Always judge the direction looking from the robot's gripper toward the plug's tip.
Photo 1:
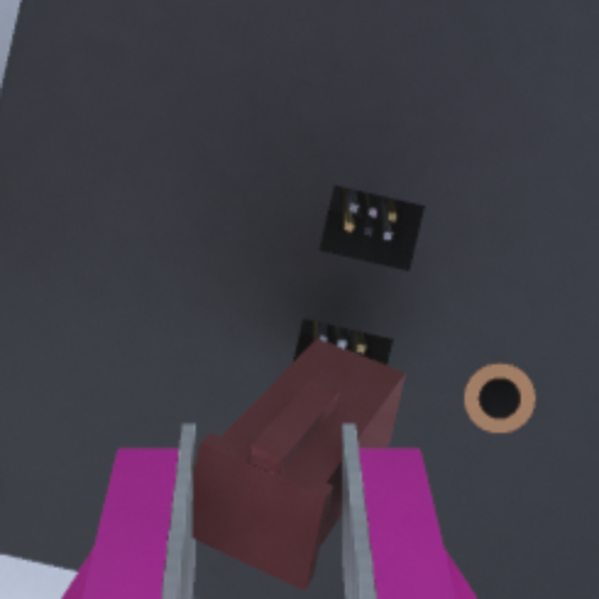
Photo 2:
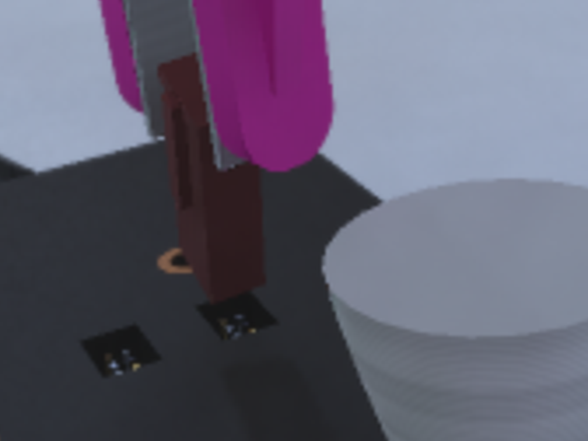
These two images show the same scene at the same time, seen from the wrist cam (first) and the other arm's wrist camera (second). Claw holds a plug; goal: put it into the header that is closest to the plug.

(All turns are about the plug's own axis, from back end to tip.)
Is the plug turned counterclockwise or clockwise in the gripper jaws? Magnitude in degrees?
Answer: Clockwise, 14°
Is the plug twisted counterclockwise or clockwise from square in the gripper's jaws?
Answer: Clockwise
